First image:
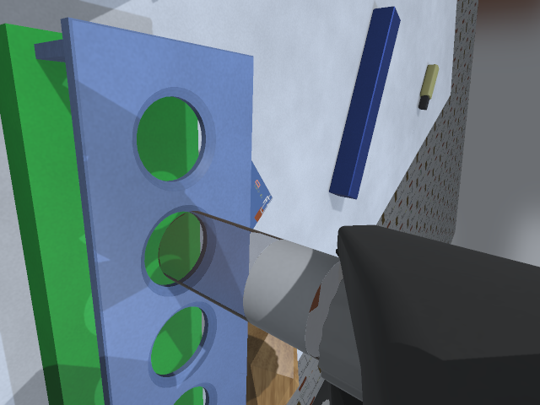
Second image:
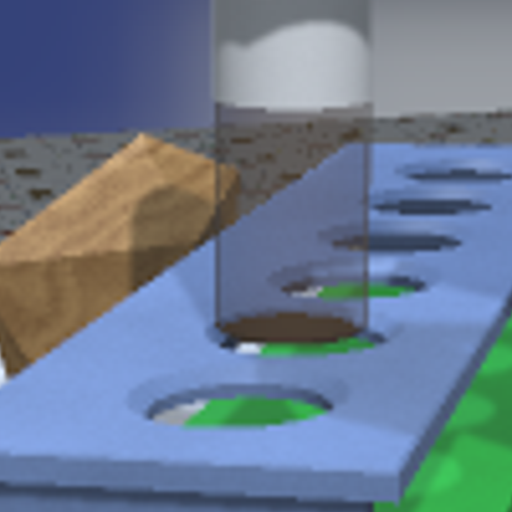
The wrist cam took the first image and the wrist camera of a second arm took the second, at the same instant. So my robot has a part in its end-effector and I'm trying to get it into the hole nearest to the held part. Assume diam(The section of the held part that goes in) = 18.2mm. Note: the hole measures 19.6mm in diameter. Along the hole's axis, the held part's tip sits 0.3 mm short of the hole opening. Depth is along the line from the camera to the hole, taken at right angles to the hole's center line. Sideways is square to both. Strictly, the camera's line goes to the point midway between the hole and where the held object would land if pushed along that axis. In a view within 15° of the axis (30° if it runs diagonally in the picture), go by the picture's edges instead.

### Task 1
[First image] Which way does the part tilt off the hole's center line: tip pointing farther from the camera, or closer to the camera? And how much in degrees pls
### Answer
Farther, 0.3°

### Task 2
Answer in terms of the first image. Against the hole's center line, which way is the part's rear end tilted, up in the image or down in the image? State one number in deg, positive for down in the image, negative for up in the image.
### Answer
1.3

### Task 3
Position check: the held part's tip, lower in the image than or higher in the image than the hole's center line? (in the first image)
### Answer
Higher

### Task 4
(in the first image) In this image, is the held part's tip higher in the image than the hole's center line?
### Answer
Yes

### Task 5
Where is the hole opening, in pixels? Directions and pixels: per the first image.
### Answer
(182, 250)

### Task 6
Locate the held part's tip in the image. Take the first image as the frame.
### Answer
(186, 245)

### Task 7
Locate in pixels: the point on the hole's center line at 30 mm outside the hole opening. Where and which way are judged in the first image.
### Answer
(279, 291)

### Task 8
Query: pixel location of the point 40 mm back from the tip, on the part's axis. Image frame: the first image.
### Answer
(326, 305)

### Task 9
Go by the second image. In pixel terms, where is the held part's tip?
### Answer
(291, 329)

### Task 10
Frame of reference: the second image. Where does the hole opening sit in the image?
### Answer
(303, 329)

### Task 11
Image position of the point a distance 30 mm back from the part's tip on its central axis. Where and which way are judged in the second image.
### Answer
(292, 77)

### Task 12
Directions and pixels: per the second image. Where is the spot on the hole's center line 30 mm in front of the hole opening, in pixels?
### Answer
(299, 79)

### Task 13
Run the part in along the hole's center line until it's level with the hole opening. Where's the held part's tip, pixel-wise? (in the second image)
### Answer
(291, 332)

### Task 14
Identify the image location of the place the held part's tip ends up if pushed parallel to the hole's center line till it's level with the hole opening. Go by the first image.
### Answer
(186, 244)

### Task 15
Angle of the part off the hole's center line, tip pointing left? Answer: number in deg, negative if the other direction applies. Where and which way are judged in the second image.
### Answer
1.2
